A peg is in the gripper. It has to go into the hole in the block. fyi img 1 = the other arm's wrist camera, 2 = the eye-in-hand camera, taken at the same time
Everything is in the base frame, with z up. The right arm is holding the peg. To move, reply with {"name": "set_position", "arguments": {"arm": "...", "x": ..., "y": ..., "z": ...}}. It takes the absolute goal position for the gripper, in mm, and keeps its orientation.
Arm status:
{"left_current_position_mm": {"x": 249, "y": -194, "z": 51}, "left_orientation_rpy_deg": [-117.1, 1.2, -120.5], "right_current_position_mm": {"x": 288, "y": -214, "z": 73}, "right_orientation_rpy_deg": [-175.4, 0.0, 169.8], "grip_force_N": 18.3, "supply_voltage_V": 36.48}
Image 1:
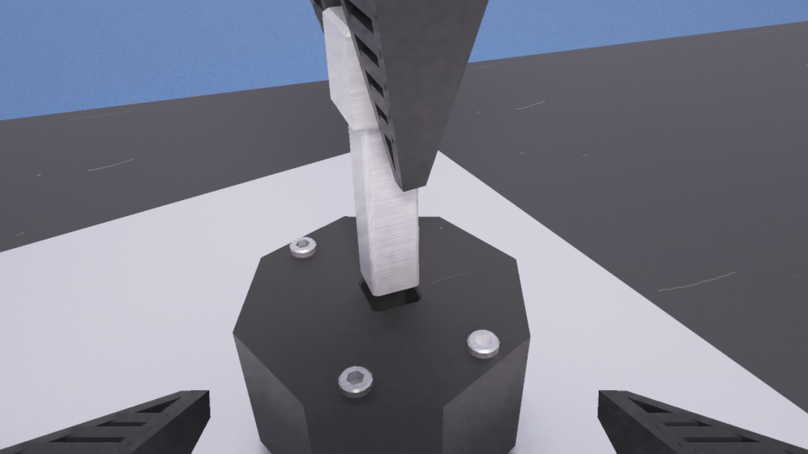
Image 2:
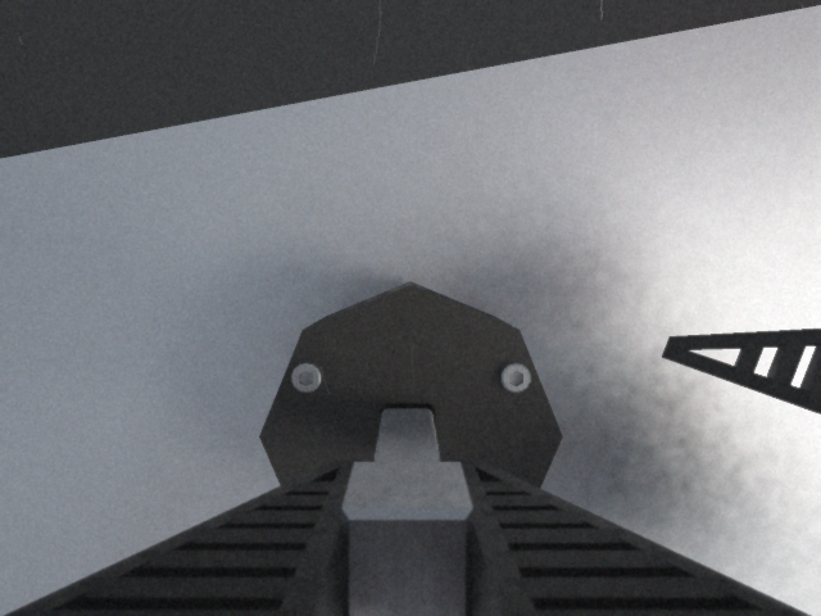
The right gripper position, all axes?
{"x": 288, "y": -214, "z": 73}
